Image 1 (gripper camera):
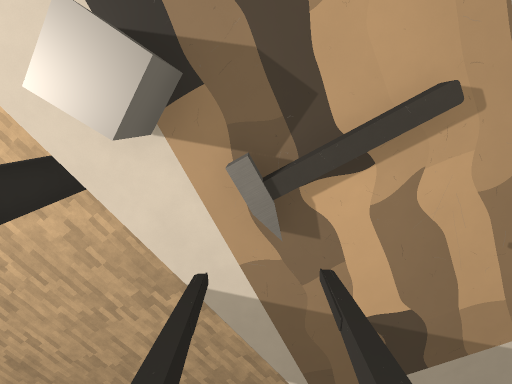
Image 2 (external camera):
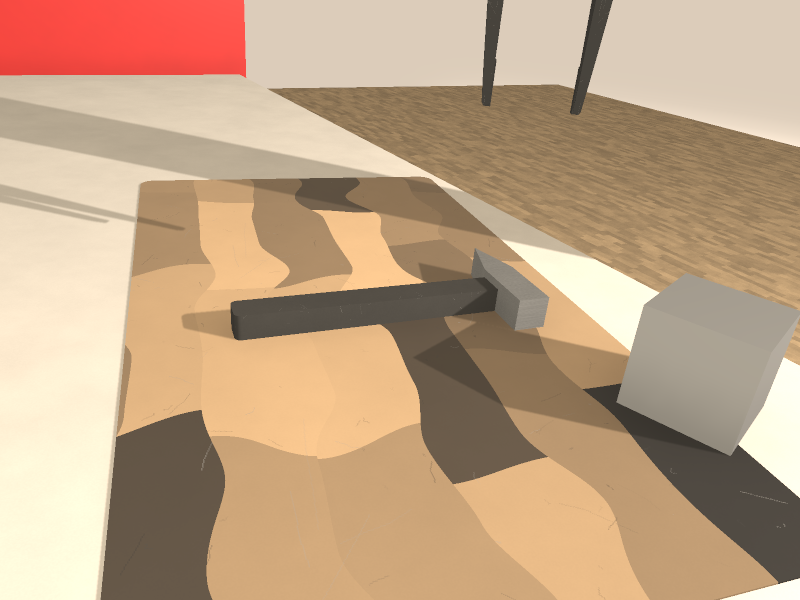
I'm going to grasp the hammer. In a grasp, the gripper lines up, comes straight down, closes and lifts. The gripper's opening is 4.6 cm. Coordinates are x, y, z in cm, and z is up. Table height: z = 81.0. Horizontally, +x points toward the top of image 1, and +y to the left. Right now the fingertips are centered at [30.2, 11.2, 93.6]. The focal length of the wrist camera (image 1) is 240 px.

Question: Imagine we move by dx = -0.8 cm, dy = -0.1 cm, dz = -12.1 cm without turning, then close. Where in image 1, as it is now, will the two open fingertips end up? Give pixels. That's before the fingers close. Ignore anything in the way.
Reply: [236, 200] and [287, 198]

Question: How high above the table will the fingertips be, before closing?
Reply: 0.5 cm

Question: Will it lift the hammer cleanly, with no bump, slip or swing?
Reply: Yes.
